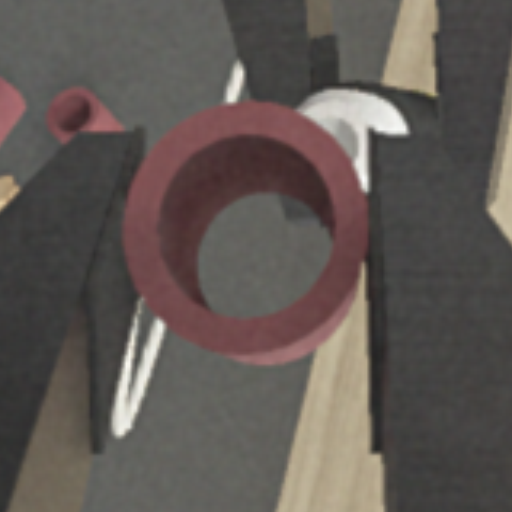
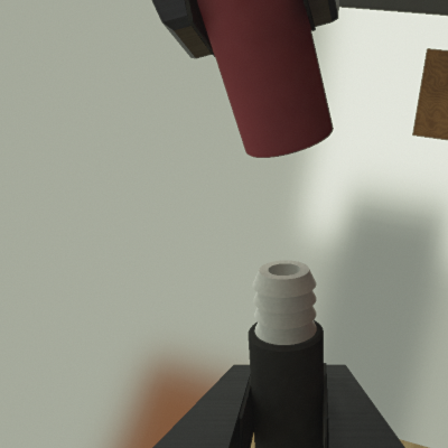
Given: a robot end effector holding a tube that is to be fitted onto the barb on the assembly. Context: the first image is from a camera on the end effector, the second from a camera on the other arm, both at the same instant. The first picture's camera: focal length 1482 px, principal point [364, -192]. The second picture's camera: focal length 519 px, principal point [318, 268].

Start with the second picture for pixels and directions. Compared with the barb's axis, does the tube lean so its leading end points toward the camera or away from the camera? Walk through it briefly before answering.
If it were straight, the tube would be seen about 82° from end-on
It's seen about 74° from end-on
Its tail end leans 82 - 74 = 8° toward the camera, so its leading end points away from the camera
Answer: away

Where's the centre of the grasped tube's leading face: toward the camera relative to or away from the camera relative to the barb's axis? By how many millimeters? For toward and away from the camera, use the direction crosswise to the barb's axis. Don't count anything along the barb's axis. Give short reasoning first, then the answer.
The second picture: leading end at [289, 140], barb at [284, 269]
The first picture: leading end at [266, 263], barb at [331, 145]
Let g be the gap along the axis, d the offset away from the second picture's camera, and s the offset to the right in the second picture
s ≈ 1.7 mm
In the second picture it looks 24.5 mm out along the axis: 0.93 g + 0.38 d = 24.5
In the first picture it looks 10.5 mm across the axis (down is positive): 0.99 d + 0.1 s = 10.5
Solving: g = 22.1 mm, d = 10.4 mm
Answer: away, 10.4 mm

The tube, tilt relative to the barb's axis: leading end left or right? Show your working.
Leading end at [289, 140]
20 mm back along its center line: [259, 28]
If it were straight, that would be at [287, 24]
The difference has a component of 27.9 px left
At about 5.79 px/mm, that's 27.9 / 5.79 = 4.8 mm
Its tail end leans asin(4.8 / 20) = 14° that way, so its leading end points right
Answer: right

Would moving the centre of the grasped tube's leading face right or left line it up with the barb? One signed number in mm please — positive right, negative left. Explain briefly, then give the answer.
Leading end at [289, 140], barb at [284, 269]
Gap along the axis ≈ 22.2 mm
Pushed straight on, it lands at [292, 250]
Its miss has a component of 8.5 px right
Scale that way ≈ 5.08 px/mm
Offset = 8.5 / 5.08 = 1.7 mm
Answer: -1.7
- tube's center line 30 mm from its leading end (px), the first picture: [248, 228]
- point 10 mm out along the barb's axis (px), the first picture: [308, 145]
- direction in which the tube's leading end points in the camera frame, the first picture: [-0.02, 0.37, 0.93]
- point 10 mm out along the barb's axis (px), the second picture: [282, 218]
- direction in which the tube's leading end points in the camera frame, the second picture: [0.23, 0.84, 0.50]
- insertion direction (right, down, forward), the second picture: [0.00, 0.93, 0.38]
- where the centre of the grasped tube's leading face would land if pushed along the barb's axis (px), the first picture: [324, 248]

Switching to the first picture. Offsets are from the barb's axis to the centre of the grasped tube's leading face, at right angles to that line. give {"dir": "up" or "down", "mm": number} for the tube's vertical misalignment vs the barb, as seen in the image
{"dir": "down", "mm": 10.5}
